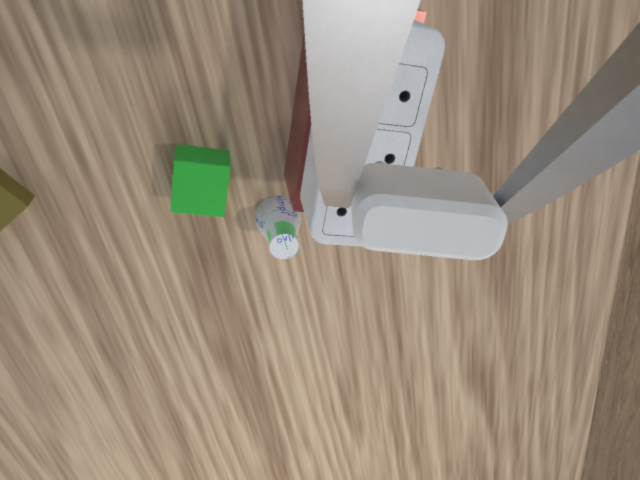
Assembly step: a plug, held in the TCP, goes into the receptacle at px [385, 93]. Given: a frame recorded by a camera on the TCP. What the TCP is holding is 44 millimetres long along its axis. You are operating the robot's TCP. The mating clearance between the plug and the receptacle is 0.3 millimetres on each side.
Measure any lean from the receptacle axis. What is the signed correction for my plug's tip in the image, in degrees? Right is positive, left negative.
-10°
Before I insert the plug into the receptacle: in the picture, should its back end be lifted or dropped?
Dropped
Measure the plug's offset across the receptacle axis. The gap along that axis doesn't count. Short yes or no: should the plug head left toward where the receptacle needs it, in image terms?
No
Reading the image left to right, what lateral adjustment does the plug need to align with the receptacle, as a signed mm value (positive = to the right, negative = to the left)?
+16.6 mm
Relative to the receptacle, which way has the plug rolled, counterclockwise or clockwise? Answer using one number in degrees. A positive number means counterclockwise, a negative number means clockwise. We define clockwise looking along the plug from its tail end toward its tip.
3
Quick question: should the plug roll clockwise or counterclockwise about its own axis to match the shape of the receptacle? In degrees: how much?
Clockwise, 3 degrees
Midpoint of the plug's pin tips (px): x=408, y=169
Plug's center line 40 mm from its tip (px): x=428, y=225
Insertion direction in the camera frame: [-0.16, -0.50, 0.85]
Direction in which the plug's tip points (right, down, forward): [0.01, -0.47, 0.88]
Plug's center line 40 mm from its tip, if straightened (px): x=454, y=229
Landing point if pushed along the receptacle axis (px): x=351, y=95
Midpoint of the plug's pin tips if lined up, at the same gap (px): x=457, y=166
